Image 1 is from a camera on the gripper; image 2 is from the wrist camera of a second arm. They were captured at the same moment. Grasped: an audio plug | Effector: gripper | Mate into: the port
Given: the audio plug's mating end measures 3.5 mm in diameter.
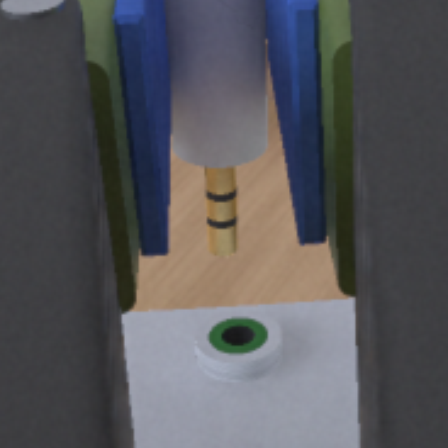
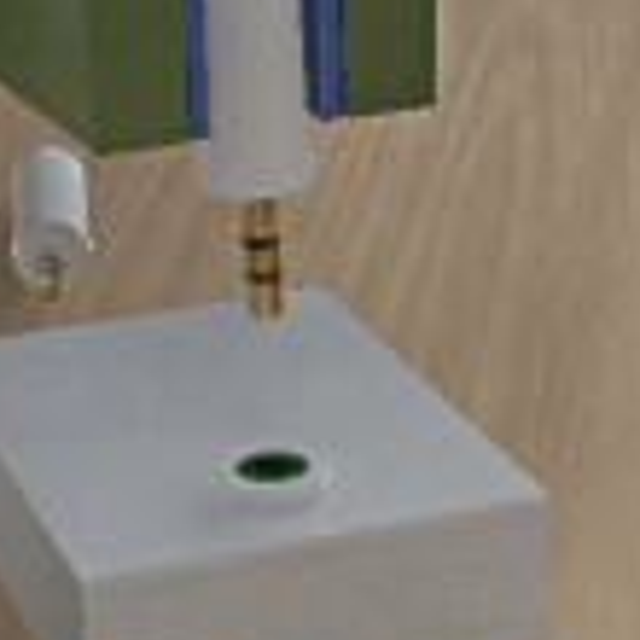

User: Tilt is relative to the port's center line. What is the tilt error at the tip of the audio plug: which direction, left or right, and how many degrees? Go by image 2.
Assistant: Right, 2°

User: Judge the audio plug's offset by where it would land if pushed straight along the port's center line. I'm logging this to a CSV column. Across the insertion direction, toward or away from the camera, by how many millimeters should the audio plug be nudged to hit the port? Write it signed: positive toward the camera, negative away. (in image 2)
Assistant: 2.9

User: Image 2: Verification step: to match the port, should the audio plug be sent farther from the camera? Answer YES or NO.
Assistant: NO

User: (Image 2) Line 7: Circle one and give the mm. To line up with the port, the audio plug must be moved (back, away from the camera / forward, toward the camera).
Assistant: Forward, toward the camera, 2.9 mm
